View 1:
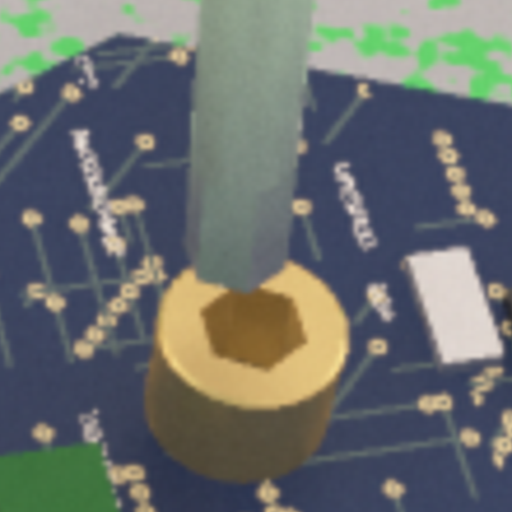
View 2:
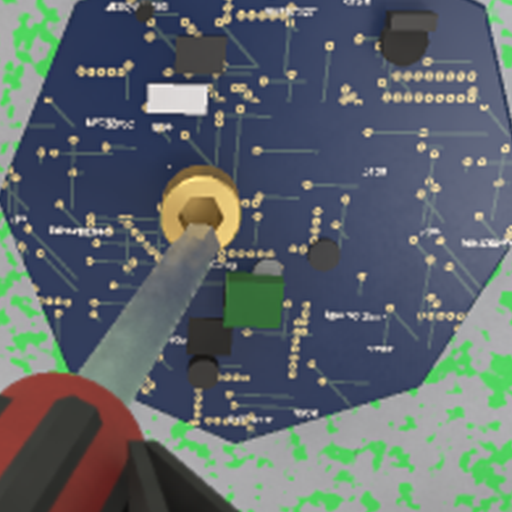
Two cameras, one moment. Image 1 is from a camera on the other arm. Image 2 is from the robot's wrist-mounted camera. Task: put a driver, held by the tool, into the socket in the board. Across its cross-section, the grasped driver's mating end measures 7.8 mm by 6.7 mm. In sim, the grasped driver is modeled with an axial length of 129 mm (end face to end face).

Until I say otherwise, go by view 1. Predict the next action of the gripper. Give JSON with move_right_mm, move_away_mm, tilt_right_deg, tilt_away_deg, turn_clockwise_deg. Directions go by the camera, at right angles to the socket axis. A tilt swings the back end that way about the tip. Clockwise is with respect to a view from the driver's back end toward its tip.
{"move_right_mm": 2.3, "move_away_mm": 0.8, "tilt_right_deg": 5, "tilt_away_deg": -9, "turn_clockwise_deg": -1}
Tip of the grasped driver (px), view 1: [234, 262]
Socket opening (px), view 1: [253, 326]
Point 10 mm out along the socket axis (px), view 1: [270, 243]
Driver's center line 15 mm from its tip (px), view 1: [248, 101]
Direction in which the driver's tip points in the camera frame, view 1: [-0.01, 0.64, 0.76]
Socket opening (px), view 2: [200, 217]
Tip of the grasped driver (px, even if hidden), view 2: [199, 242]
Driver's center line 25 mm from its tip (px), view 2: [171, 285]
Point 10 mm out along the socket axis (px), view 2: [201, 231]
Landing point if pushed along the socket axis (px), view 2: [199, 230]
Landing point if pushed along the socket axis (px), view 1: [221, 329]
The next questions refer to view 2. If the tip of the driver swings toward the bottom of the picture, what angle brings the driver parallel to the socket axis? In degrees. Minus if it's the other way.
1
